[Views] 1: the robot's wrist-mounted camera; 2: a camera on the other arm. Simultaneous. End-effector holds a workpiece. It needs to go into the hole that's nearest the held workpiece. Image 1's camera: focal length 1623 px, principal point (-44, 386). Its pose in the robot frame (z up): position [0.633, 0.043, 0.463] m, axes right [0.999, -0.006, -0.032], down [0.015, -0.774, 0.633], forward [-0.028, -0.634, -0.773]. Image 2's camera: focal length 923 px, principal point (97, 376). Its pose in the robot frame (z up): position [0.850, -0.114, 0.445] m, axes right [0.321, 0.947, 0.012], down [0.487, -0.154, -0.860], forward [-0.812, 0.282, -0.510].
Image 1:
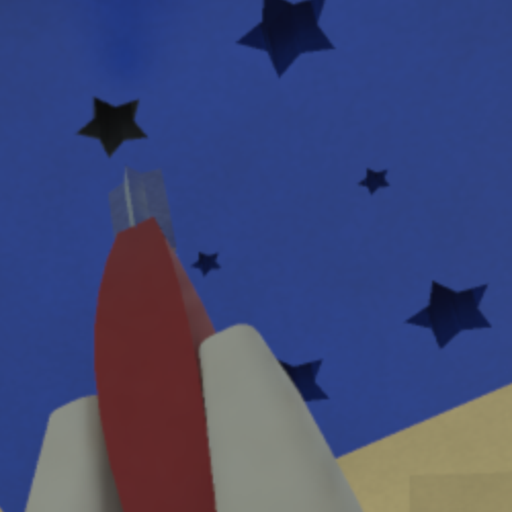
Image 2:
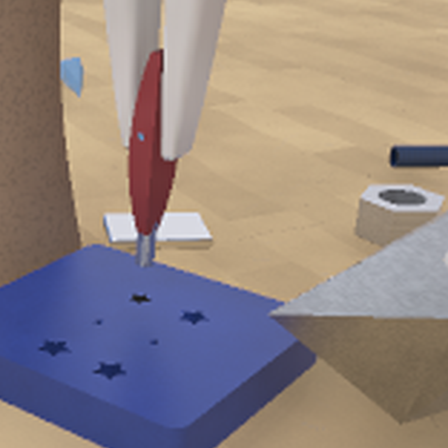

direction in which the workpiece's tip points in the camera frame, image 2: [-0.05, 0.85, 0.53]
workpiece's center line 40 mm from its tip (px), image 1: (193, 508)
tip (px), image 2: (144, 264)
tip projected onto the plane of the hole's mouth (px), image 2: (142, 301)
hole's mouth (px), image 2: (139, 298)

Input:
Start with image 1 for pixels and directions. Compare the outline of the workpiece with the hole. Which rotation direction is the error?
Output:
Clockwise

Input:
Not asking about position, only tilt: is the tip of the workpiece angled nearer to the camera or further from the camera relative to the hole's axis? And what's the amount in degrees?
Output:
further, 2°
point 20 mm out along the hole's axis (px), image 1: (124, 253)
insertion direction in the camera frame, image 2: [-0.01, 0.86, 0.51]
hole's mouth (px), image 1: (113, 125)
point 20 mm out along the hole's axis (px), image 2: (142, 228)
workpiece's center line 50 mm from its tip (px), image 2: (161, 67)
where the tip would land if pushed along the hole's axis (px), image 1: (131, 122)
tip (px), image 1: (138, 187)
